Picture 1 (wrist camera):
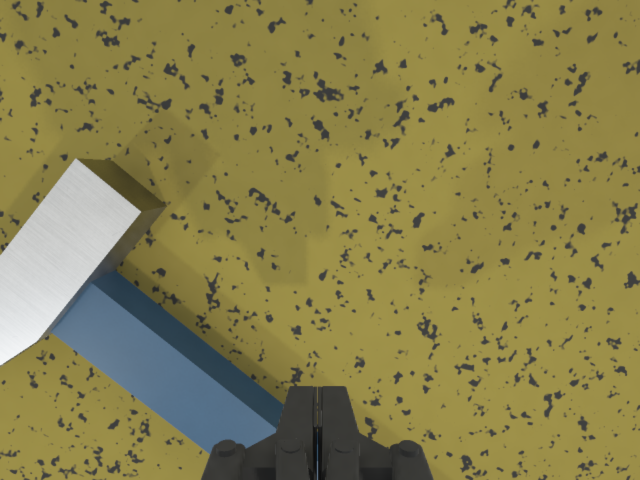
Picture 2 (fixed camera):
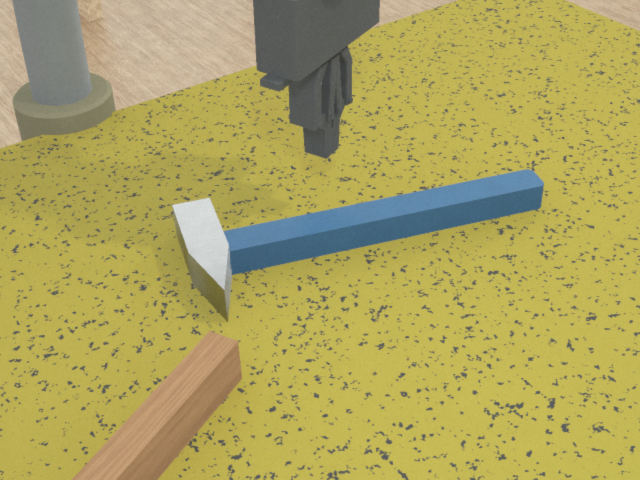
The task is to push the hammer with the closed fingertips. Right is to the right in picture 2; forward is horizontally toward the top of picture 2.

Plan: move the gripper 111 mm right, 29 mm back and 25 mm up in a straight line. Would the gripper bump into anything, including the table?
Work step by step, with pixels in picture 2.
Path of the gripper's tip: (321, 150) to (478, 135)
Height above the table: 55 mm to 80 mm
Nothing is in the way.
Answer: No.
